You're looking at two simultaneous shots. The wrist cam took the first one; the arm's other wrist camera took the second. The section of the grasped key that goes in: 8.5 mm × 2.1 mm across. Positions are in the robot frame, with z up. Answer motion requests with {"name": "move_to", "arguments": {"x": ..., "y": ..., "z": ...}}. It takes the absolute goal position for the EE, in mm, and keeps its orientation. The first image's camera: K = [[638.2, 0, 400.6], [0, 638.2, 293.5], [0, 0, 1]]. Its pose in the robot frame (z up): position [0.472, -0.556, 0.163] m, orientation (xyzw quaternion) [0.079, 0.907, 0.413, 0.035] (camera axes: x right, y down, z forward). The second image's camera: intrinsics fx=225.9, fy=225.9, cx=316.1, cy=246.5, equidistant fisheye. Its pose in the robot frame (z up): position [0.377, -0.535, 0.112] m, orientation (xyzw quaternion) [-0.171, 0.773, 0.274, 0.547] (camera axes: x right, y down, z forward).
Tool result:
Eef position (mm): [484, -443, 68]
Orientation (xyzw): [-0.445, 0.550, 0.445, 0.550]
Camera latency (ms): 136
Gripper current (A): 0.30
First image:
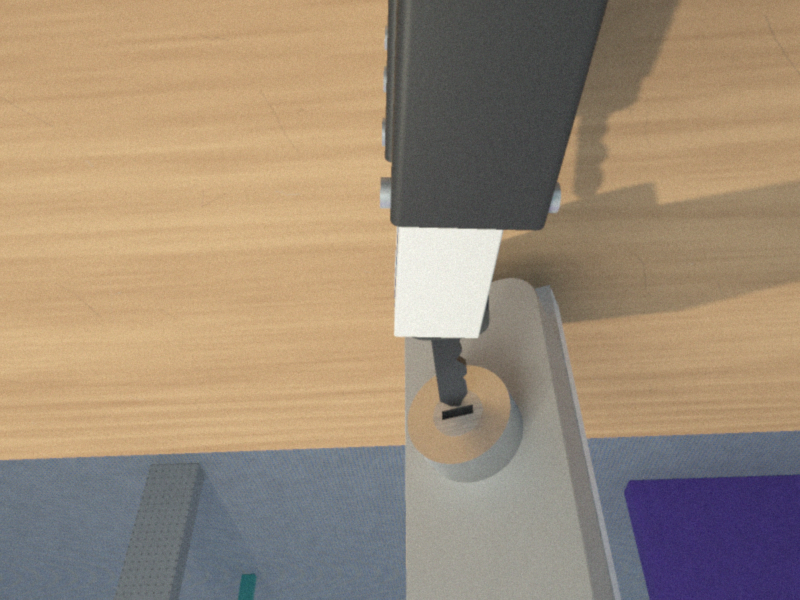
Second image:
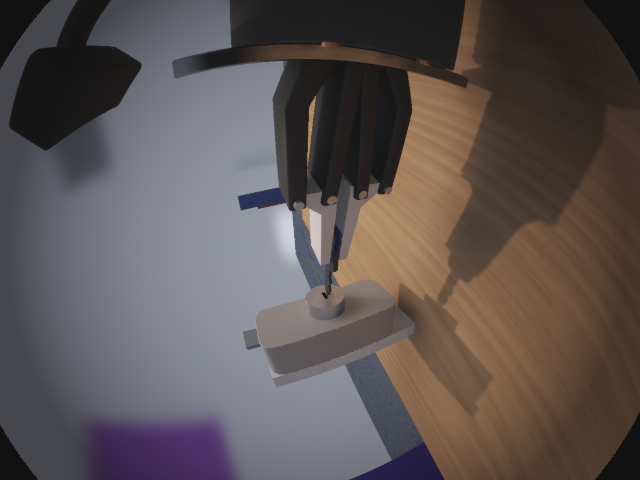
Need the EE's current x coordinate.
484 mm

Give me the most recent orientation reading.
[-0.445, 0.550, 0.445, 0.550]
